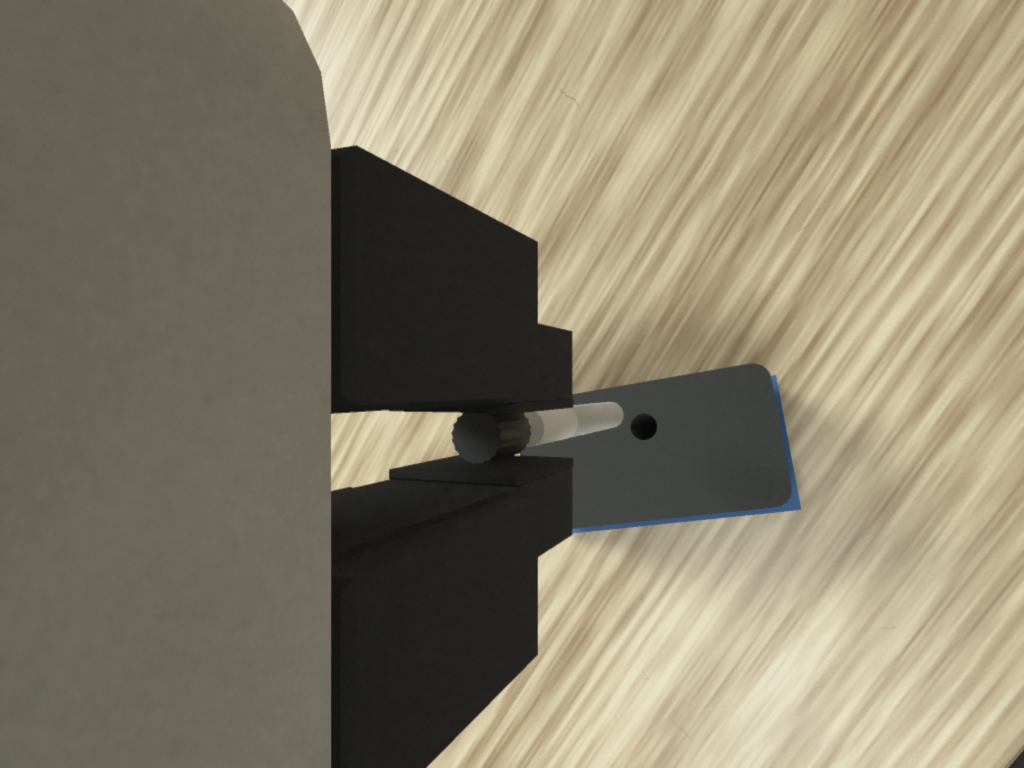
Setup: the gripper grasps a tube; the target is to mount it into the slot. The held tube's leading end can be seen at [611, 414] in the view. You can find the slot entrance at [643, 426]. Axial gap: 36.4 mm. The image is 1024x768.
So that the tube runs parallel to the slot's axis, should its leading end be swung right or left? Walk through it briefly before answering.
Leading end at [611, 414]
50 mm back along its center line: [559, 423]
If it were straight, that would be at [564, 391]
The difference has a component of 5.6 px left
At about 3.9 px/mm, that's 5.6 / 3.9 = 1.4 mm
Its rear end leans asin(1.4 / 50) = 2° that way, so its leading end points right
Answer: left

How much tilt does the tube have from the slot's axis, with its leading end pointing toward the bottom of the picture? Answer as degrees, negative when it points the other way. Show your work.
Leading end at [611, 414]
50 mm back along its center line: [559, 423]
If it were straight, that would be at [564, 391]
The difference has a component of 30.7 px toward the bottom of the picture
At about 4.03 px/mm, that's 30.7 / 4.03 = 7.6 mm
Its rear end leans asin(7.6 / 50) = 9° that way, so its leading end points toward the top of the picture
Answer: -9

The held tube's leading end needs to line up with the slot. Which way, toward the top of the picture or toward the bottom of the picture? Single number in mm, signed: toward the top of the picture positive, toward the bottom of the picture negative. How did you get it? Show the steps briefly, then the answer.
Leading end at [611, 414], slot at [643, 426]
Gap along the axis ≈ 36.4 mm
Pushed straight in, it lands at [635, 426]
Its miss has a component of 0.9 px toward the top of the picture
Scale that way ≈ 2.78 px/mm
Offset = 0.9 / 2.78 = 0.3 mm
Answer: -0.3

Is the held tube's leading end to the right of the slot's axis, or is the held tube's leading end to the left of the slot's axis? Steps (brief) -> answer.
Leading end at [611, 414], slot at [643, 426]
Gap along the axis ≈ 36.4 mm
Pushed straight in, it lands at [635, 426]
Its miss has a component of 8.7 px left
Scale that way ≈ 2.78 px/mm
Offset = 8.7 / 2.78 = 3.1 mm
Answer: left
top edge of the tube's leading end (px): [610, 403]
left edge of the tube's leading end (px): [600, 415]
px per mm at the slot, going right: 2.8
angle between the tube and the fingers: 0°
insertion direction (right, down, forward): [0.36, 0.15, 0.92]
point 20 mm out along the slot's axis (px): [632, 420]
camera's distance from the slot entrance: 25.5 cm
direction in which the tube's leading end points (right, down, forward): [0.39, 0.00, 0.92]
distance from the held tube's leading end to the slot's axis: 3.1 mm
